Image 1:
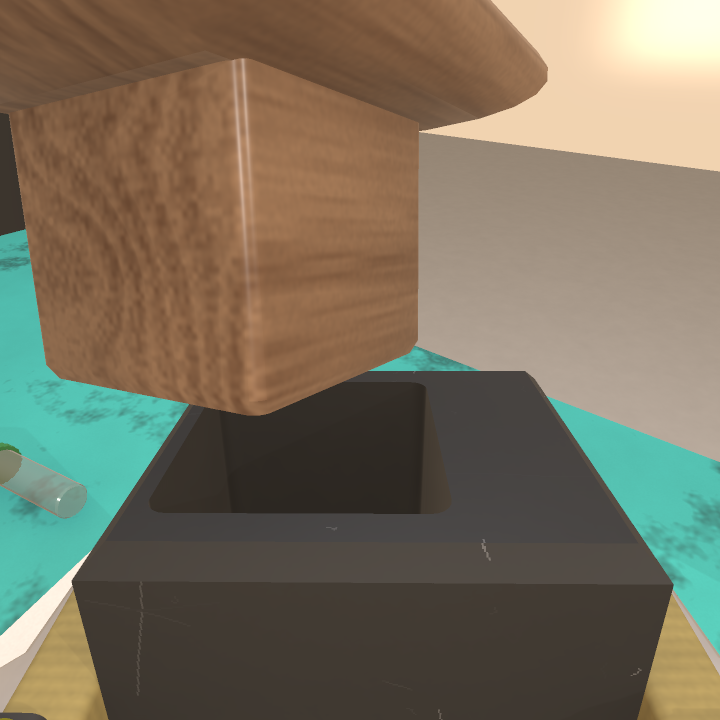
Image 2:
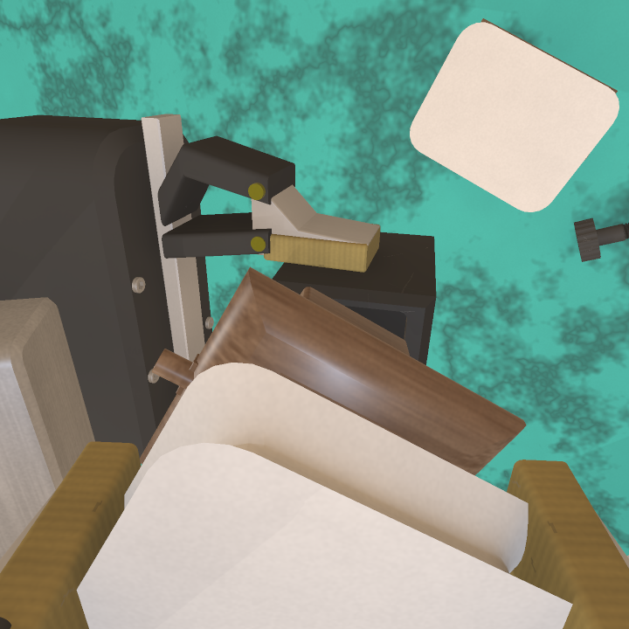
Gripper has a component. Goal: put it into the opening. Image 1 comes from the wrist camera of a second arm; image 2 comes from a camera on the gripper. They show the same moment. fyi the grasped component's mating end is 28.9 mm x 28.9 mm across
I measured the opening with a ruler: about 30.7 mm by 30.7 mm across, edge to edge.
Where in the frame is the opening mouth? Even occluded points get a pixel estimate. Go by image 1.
(312, 434)
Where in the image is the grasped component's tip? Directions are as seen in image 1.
(247, 363)
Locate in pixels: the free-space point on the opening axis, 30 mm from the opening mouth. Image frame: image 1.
(300, 178)
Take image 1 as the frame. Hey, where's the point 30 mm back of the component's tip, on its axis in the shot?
(227, 65)
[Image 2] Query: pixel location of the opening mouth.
(346, 355)
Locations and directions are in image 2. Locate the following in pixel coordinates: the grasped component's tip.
(327, 355)
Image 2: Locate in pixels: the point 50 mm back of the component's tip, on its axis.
(321, 519)
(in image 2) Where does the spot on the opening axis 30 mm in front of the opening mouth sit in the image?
(326, 426)
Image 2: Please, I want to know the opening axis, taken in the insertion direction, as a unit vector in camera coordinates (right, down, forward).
[0.21, -0.45, 0.87]
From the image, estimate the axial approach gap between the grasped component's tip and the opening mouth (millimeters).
10.9 mm
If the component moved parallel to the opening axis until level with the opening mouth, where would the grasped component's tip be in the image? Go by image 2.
(334, 334)
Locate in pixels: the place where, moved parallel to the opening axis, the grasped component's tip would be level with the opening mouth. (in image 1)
(254, 448)
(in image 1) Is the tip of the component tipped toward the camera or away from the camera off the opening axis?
toward
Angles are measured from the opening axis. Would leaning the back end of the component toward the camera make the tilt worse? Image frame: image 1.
No
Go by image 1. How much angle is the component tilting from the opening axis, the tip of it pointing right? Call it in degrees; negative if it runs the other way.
-1
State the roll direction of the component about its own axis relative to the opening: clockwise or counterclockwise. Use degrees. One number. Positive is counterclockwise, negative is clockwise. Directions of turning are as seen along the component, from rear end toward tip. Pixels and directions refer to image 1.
-30
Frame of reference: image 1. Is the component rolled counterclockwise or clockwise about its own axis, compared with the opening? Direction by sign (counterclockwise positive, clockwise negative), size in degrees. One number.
-30
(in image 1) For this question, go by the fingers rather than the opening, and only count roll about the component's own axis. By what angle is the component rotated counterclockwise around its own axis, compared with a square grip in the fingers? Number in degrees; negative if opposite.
-30
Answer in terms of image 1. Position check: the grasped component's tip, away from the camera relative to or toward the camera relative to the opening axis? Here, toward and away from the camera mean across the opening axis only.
toward
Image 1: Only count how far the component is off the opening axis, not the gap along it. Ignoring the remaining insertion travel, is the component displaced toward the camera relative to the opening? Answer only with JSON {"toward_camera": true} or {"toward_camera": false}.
{"toward_camera": true}
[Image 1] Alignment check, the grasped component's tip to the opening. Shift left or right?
right
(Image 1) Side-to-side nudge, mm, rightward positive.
6.9 mm
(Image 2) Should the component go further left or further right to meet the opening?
right
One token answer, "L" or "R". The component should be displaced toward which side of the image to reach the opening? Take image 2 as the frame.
R
